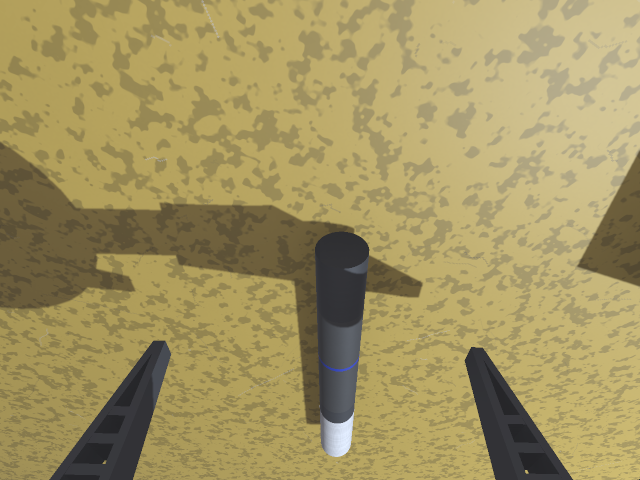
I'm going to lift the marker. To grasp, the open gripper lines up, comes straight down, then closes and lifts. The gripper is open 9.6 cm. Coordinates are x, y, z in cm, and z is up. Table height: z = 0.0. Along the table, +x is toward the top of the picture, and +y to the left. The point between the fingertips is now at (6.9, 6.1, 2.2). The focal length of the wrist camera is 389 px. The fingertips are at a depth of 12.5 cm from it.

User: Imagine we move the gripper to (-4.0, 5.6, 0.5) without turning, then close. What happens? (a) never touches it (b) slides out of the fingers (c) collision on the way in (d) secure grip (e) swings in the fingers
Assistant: d
